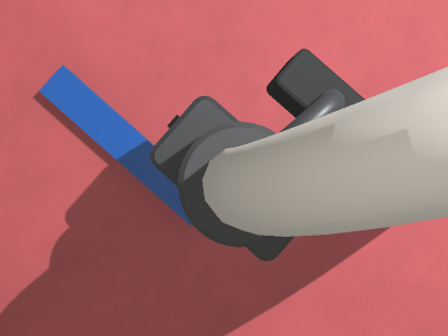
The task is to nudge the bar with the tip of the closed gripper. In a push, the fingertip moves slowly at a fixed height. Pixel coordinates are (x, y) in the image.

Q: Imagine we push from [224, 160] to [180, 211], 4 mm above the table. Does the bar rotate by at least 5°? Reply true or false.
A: true
